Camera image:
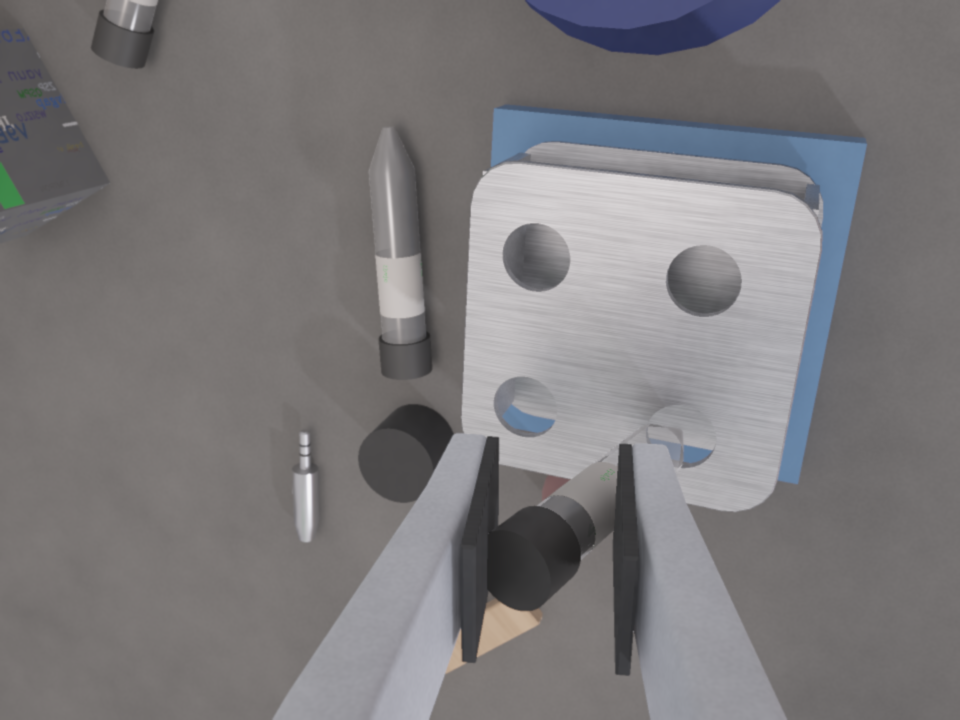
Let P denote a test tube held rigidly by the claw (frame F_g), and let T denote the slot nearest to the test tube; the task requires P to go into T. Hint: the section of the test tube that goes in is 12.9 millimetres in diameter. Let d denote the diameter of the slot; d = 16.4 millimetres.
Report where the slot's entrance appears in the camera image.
(680, 436)

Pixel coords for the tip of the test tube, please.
(677, 434)

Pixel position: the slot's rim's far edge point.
(670, 466)

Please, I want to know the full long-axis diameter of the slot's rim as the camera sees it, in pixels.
71

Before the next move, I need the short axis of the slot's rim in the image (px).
62

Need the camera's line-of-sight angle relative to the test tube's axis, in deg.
31

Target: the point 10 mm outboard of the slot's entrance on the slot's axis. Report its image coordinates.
(674, 455)

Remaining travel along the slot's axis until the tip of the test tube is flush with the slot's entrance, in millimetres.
0.6 mm

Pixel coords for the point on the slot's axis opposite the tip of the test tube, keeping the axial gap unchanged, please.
(680, 437)

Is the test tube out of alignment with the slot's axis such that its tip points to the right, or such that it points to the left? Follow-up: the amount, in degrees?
15 deg right

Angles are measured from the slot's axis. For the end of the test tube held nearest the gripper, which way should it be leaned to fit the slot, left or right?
right

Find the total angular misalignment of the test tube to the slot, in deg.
15
